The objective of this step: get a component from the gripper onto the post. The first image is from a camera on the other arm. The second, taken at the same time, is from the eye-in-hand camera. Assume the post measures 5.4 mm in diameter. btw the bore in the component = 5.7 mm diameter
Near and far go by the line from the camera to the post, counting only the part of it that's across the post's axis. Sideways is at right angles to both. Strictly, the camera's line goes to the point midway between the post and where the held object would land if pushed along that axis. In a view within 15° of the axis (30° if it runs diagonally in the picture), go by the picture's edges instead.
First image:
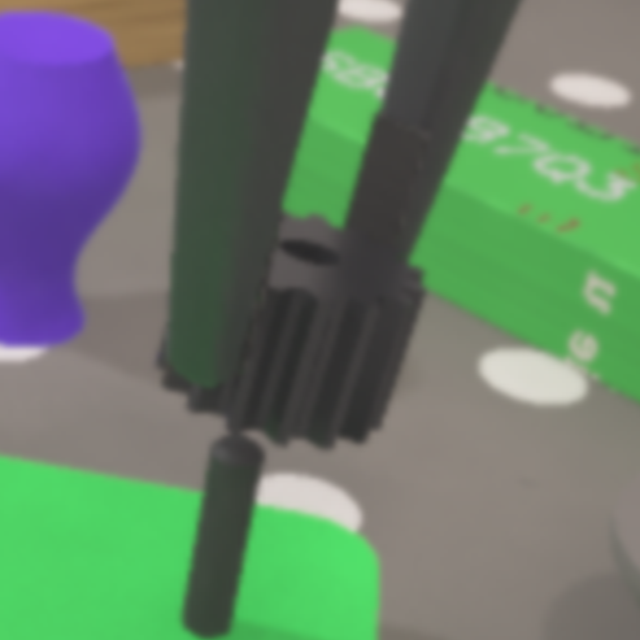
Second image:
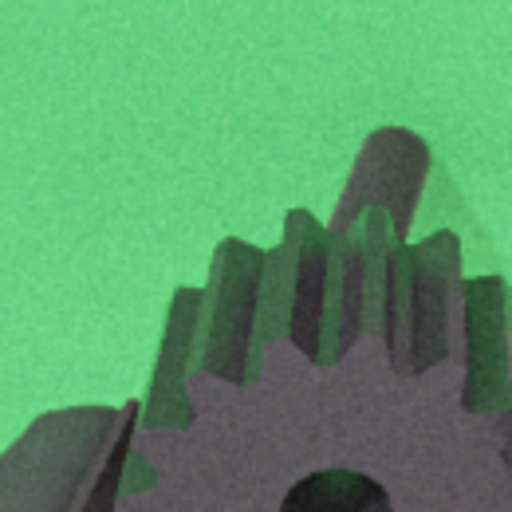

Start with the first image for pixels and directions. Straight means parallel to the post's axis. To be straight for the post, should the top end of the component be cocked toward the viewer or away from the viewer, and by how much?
Toward the viewer, 5.6°
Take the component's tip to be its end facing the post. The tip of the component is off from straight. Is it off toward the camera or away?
toward
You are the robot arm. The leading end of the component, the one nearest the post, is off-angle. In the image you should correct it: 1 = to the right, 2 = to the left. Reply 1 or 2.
1
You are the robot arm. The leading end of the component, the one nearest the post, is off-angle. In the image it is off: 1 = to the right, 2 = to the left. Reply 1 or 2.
2
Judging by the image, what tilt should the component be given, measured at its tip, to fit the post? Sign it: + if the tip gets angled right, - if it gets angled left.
5.2°
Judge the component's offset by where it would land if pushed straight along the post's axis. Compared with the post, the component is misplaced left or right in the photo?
Right
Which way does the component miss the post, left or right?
right
